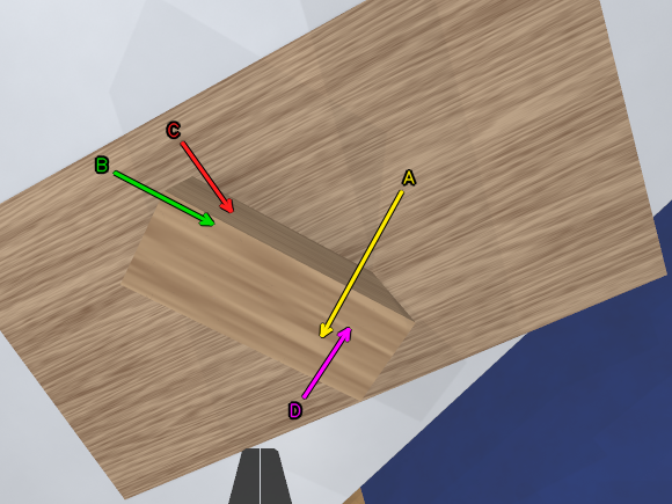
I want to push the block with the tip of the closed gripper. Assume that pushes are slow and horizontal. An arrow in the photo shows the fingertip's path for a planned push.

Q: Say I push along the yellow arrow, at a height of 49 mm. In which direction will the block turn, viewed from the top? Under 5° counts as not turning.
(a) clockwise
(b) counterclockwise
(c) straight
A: a
